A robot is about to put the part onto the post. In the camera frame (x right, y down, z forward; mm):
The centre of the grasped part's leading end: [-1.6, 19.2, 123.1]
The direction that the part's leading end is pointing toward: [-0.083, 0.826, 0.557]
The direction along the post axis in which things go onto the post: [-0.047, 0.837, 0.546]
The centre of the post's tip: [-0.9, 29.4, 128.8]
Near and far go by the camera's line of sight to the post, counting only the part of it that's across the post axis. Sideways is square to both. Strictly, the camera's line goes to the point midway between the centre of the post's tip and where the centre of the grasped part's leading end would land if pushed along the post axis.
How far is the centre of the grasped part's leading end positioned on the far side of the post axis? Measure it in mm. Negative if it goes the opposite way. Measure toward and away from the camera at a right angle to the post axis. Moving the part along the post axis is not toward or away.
+1

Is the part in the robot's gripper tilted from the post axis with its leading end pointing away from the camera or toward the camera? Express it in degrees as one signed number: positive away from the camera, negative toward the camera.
+0.8

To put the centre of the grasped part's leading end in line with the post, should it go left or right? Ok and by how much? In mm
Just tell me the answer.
Right, 1 mm

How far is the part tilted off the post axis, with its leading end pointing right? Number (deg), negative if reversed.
-2.1
